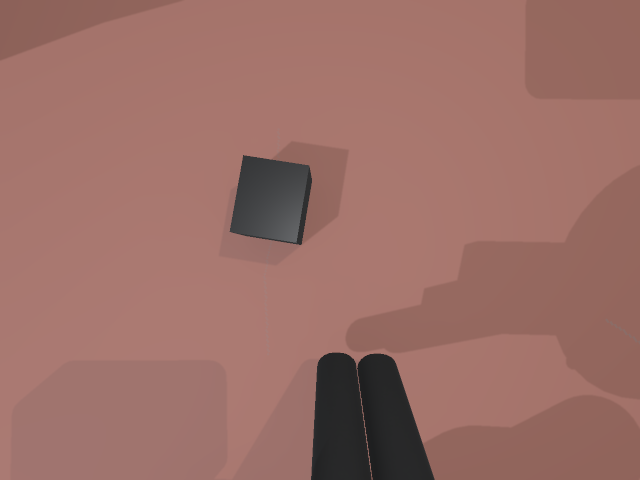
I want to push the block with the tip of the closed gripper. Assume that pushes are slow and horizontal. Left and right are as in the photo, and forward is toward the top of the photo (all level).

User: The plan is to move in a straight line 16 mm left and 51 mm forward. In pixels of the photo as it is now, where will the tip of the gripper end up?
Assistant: (304, 203)

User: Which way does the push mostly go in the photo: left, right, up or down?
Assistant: up

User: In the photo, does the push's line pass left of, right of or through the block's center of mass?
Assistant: Right of it

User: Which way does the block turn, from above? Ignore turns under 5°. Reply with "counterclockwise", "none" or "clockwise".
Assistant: counterclockwise
